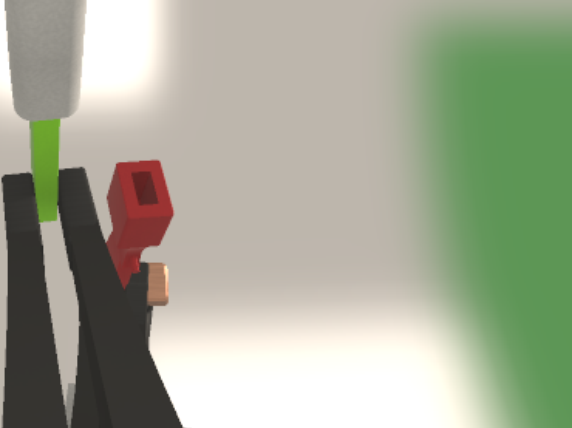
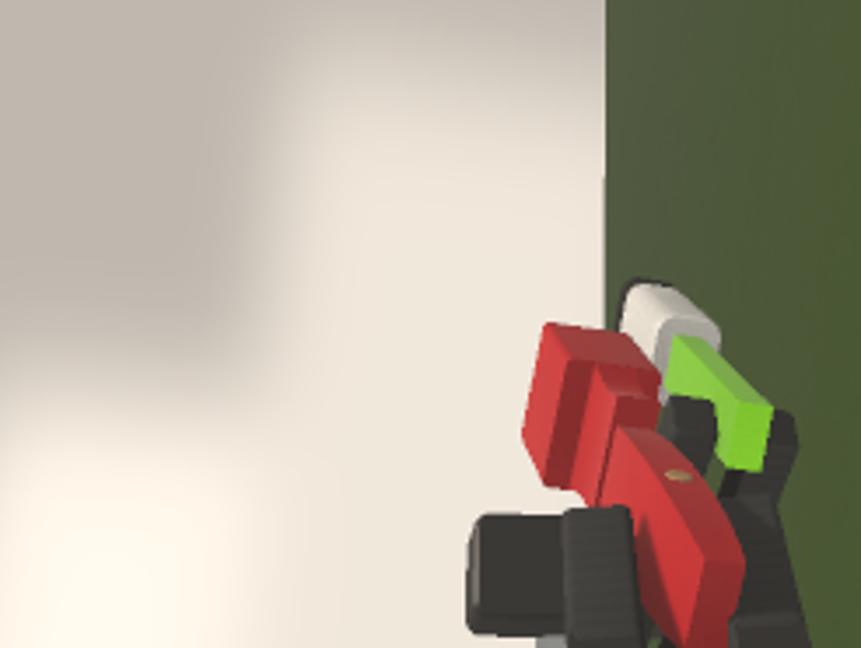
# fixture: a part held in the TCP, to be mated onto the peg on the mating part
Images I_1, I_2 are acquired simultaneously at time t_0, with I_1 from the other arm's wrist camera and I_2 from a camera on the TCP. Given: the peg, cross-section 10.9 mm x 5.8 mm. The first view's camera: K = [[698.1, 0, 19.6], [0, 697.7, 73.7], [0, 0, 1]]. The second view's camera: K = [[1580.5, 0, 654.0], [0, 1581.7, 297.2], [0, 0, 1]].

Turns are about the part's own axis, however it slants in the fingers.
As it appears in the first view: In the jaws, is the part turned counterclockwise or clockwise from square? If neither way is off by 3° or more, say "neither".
counterclockwise
